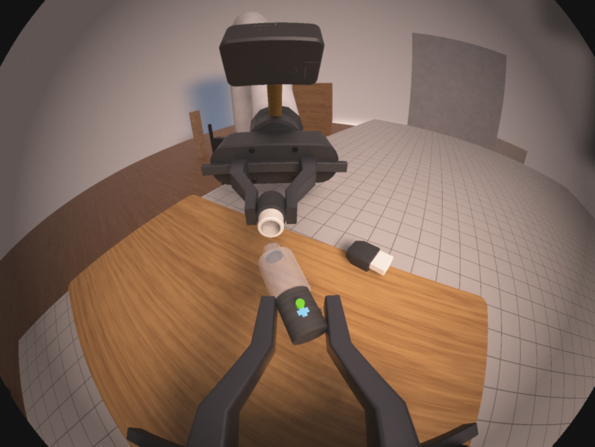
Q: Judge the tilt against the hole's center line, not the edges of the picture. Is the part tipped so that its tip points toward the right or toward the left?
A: Its tip points toward the left.

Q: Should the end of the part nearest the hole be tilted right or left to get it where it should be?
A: right

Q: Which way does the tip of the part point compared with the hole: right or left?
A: Left

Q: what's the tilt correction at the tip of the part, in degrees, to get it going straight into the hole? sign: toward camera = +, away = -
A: -2°

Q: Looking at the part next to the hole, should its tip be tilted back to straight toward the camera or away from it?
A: Its tip should be tilted back away from the camera.

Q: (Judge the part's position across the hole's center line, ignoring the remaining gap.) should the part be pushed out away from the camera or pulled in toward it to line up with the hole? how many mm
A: pulled in toward the camera, 4 mm

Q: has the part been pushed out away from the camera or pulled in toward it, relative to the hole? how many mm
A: pushed out away from the camera, 4 mm

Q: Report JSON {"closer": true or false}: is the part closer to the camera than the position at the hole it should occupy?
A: {"closer": false}
